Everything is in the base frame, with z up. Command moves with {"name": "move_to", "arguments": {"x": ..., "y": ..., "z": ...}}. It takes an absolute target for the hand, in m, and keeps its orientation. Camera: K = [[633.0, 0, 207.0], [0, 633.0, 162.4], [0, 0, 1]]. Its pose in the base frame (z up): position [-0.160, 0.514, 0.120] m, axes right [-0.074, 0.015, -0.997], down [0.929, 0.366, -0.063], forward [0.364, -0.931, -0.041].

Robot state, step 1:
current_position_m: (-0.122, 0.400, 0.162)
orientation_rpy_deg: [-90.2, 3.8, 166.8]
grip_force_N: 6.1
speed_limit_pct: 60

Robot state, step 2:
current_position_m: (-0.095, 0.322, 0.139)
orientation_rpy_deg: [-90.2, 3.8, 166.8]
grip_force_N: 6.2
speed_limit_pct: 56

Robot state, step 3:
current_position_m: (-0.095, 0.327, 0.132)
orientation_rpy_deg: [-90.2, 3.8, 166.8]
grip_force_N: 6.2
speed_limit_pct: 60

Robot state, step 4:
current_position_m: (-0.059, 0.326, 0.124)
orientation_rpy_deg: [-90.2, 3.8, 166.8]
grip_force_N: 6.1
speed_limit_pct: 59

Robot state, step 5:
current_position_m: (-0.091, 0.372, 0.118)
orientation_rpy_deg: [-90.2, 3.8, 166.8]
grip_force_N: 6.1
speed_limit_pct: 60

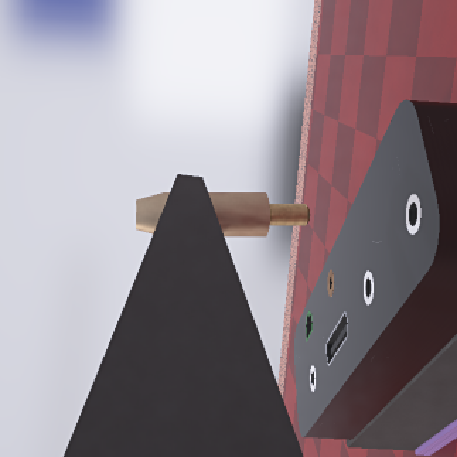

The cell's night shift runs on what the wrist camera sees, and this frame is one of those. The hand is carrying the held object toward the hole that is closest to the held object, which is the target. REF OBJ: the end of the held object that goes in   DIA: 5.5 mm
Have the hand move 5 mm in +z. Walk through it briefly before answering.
Now at (-0.091, 0.372, 0.118)
Move by (0.000, 0.000, 0.005)
x: -0.091 + 0.000 = -0.091
y: 0.372 + 0.000 = 0.372
z: 0.118 + 0.005 = 0.123
Final answer: {"name": "move_to", "arguments": {"x": -0.091, "y": 0.372, "z": 0.123}}

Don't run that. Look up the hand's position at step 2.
(-0.095, 0.322, 0.139)

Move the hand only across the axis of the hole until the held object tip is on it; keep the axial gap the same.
{"name": "move_to", "arguments": {"x": -0.092, "y": 0.370, "z": 0.118}}
